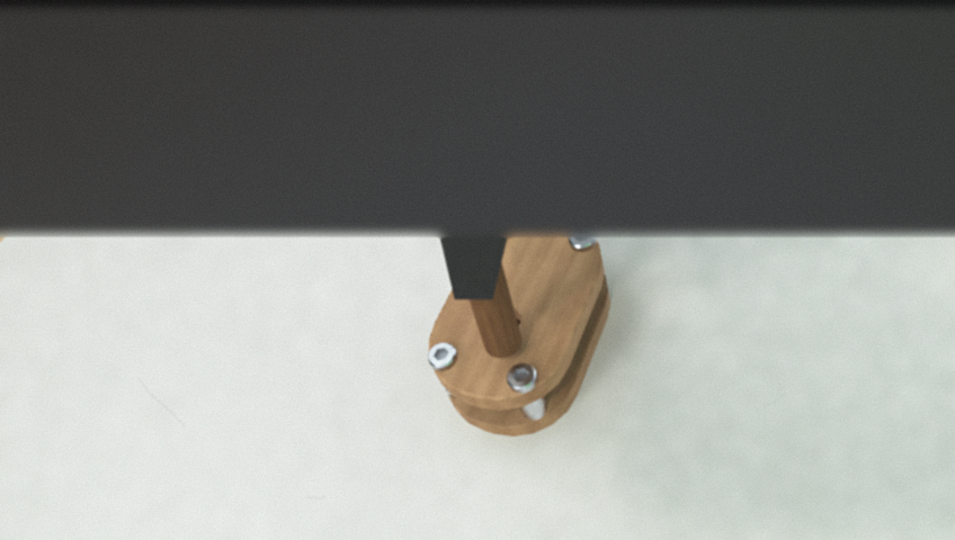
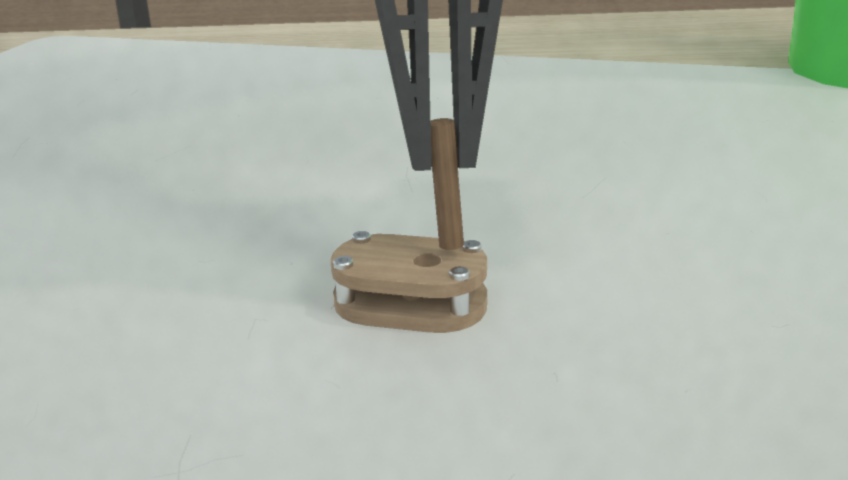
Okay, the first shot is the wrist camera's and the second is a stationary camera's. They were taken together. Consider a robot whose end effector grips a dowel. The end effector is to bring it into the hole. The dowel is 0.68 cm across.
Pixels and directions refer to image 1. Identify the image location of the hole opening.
[500, 320]

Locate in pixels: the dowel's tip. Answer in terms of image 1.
[502, 342]

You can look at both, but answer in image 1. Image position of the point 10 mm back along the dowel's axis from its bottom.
[492, 307]

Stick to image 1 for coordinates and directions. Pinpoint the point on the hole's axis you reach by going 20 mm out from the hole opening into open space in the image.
[473, 254]

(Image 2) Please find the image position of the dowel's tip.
[451, 244]

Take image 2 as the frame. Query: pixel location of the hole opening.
[427, 260]

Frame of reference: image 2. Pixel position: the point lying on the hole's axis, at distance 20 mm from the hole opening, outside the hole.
[424, 191]

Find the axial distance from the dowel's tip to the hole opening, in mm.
3 mm

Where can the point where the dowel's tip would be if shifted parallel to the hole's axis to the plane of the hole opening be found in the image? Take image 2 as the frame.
[451, 255]

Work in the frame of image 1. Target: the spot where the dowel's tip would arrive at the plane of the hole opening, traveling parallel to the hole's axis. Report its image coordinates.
[506, 351]

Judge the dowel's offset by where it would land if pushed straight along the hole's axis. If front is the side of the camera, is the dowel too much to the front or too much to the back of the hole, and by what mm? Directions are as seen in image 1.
Too much to the front, 7 mm.

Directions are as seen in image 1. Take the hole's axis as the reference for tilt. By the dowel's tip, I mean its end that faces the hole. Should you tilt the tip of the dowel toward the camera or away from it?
away

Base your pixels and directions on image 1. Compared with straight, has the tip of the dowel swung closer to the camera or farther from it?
closer

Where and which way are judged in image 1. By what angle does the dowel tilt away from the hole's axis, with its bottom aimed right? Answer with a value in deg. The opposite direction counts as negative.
-3.7

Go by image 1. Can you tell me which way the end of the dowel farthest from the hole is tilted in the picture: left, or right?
Right
